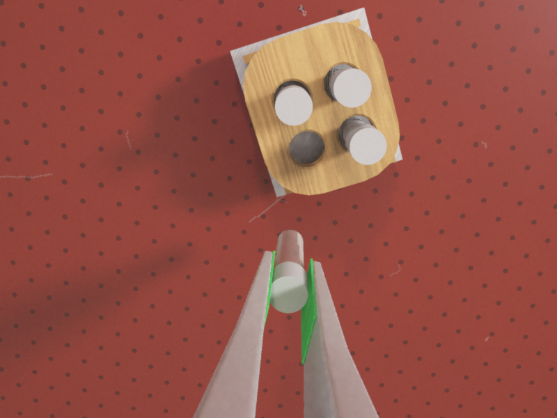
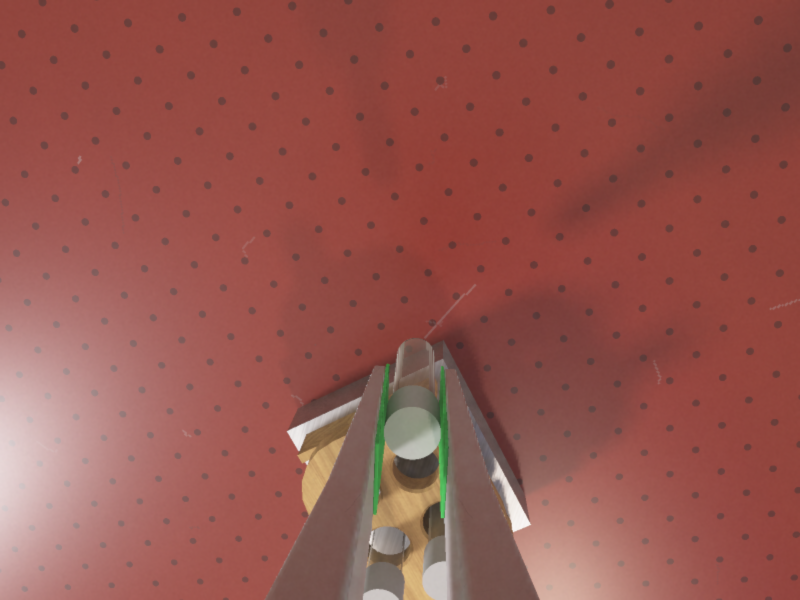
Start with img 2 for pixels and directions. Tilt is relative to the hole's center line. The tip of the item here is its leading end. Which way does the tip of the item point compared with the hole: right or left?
Left
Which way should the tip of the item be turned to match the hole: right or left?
Right
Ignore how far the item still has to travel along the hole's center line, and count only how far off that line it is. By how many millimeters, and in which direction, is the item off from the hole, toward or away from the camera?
36.6 mm toward the camera
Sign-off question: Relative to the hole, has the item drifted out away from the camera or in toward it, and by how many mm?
In toward the camera, 36.6 mm
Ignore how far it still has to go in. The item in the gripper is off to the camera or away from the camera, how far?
To the camera, 36.6 mm.
